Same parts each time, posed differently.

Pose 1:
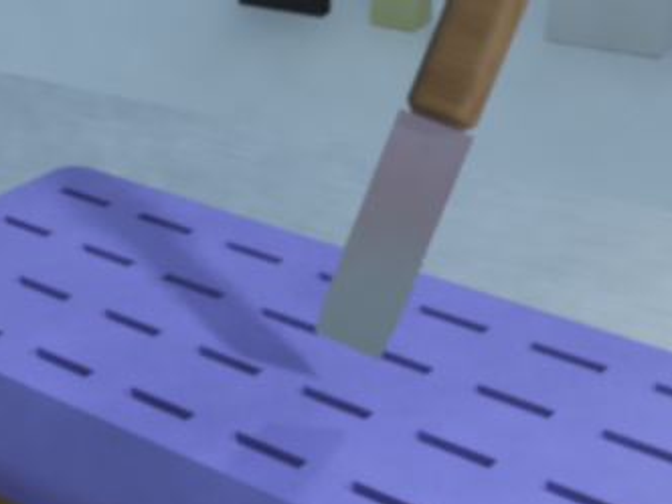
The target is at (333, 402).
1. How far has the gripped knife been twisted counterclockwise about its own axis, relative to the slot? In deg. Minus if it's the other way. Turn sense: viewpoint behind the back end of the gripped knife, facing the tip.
16

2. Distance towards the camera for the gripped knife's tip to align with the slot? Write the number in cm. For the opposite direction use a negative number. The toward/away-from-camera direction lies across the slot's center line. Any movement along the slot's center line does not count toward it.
0.19

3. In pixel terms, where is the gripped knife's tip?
(346, 345)

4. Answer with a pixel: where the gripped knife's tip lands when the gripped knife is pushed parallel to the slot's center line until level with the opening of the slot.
(344, 397)

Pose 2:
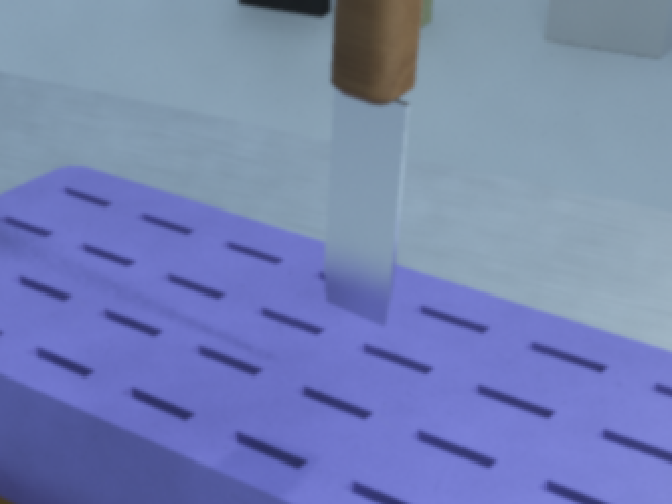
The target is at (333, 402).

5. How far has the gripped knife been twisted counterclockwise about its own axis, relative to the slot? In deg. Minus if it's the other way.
-1

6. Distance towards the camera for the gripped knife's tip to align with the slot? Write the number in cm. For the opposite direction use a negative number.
0.19

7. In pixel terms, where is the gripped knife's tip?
(355, 313)

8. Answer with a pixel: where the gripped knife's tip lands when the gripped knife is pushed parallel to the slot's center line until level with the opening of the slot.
(352, 397)

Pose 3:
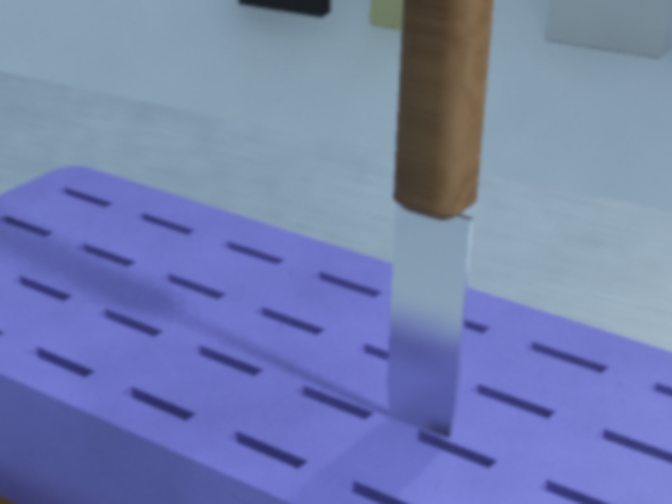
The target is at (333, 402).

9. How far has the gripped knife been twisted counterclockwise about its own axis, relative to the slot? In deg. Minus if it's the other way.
-1

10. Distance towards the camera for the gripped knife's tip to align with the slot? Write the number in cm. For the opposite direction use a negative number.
-0.93

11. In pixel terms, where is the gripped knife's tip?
(419, 425)

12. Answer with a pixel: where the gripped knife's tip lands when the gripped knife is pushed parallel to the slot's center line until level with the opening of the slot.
(419, 428)

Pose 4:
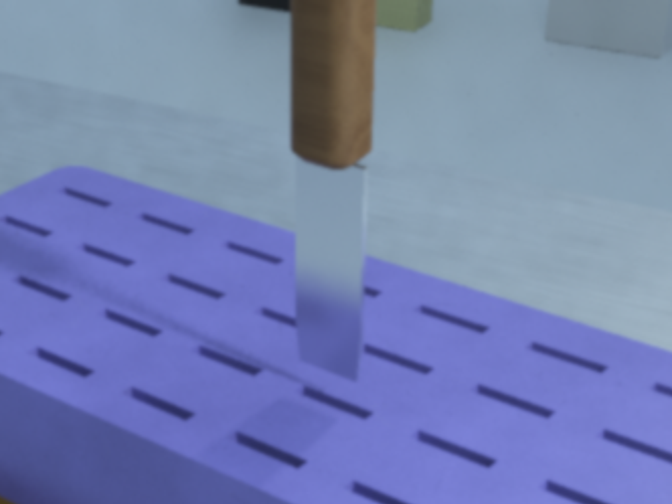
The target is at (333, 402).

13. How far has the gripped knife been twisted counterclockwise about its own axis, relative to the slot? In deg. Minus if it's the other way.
0

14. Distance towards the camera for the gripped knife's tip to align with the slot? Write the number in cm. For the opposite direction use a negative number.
0.27

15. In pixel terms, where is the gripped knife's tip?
(328, 370)

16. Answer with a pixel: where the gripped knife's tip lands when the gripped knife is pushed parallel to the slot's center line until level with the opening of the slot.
(327, 395)

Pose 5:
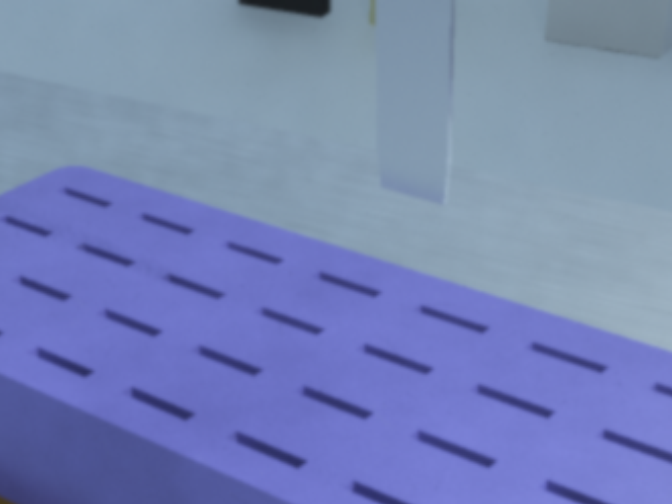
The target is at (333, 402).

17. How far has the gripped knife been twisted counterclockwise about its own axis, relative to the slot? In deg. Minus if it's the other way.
0

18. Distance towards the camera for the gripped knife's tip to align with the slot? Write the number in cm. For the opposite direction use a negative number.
0.73

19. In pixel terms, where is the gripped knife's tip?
(413, 195)

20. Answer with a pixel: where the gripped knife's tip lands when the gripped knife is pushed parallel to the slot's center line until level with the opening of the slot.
(401, 386)

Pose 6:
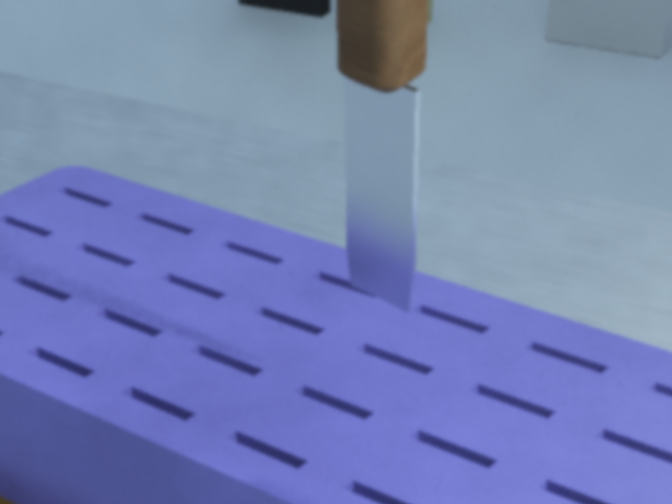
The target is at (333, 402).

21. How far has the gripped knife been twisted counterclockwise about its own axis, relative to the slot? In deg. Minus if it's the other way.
-5

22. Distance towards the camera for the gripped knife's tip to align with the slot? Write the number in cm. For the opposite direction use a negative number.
-0.54

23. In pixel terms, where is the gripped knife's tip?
(380, 297)

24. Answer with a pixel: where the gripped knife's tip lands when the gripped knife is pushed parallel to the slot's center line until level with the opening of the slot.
(374, 416)
